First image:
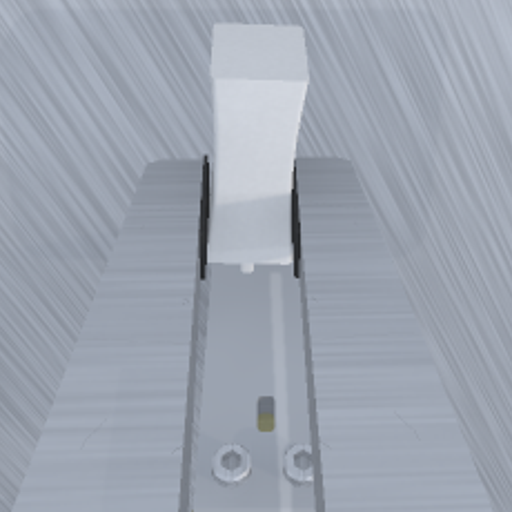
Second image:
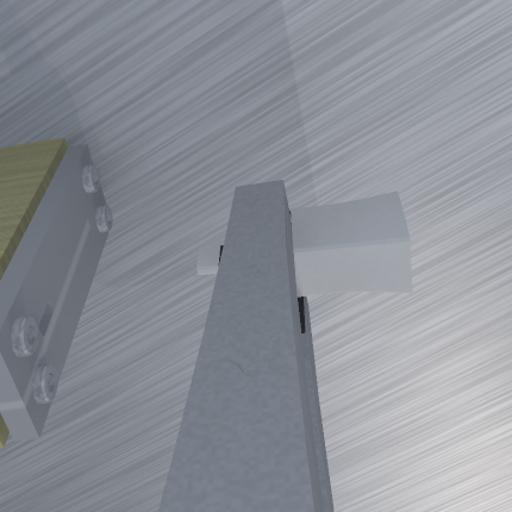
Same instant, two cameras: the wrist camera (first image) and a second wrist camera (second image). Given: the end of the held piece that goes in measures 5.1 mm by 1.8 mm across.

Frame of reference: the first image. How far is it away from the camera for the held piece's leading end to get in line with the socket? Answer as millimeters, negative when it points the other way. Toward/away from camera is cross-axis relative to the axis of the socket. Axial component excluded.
-5.2
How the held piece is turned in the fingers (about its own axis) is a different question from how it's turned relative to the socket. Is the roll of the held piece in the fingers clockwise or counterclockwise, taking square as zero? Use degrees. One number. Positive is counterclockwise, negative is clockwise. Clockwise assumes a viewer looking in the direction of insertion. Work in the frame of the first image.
0
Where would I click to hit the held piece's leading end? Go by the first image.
[246, 258]
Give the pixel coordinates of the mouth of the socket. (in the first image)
[266, 413]
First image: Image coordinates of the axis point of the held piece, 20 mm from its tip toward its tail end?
[253, 140]
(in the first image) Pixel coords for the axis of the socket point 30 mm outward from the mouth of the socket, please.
[266, 256]
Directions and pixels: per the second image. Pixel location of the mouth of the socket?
[46, 318]
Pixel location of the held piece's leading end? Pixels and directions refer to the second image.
[198, 261]
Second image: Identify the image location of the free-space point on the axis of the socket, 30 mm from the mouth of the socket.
[234, 291]
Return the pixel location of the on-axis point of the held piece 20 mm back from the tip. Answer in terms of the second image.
[322, 248]
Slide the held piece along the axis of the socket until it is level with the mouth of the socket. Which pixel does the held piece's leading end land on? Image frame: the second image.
[50, 283]
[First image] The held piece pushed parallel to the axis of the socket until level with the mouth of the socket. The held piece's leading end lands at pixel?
[247, 382]
